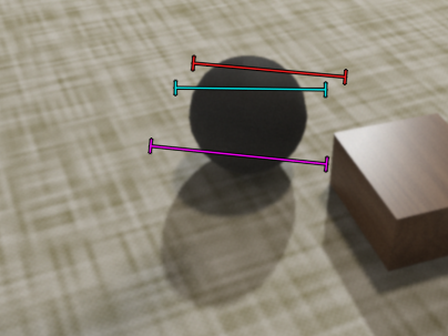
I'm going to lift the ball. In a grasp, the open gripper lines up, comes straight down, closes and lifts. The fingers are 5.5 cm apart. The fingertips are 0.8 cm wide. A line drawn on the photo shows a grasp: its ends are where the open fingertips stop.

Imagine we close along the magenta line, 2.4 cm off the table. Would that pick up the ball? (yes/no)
no
